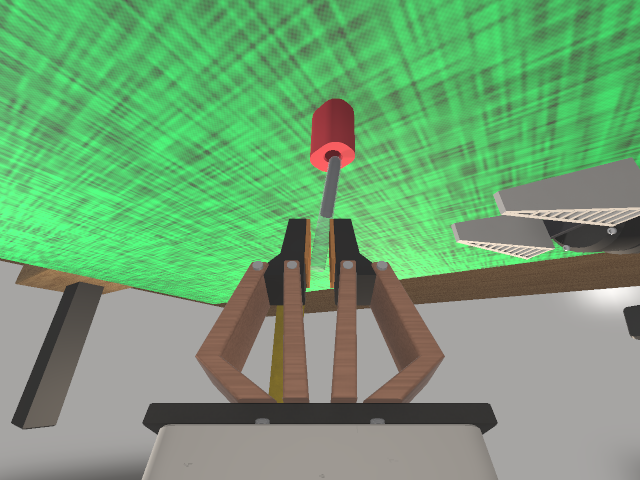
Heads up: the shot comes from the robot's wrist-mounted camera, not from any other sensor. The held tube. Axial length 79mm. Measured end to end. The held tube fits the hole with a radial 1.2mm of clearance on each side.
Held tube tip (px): (336, 157)
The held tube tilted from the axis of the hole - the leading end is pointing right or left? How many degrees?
Right, 7°
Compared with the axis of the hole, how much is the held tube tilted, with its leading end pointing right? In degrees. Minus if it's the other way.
7
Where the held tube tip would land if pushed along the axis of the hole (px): (336, 155)
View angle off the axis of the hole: 50°
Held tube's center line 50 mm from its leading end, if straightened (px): (335, 225)
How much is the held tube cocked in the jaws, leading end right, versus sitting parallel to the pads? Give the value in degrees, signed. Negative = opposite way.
9
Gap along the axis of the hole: 0.17 cm
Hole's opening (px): (333, 156)
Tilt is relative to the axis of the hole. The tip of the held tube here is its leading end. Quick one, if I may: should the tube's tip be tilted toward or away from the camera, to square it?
Toward
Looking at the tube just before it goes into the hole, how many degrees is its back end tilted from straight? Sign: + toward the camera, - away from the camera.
+2°
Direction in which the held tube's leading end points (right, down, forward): [0.16, -0.89, 0.42]
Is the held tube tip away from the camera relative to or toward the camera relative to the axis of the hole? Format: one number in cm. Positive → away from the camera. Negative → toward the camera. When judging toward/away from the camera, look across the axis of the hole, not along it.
-0.11
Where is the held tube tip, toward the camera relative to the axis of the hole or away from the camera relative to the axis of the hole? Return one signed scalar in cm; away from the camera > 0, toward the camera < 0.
-0.11
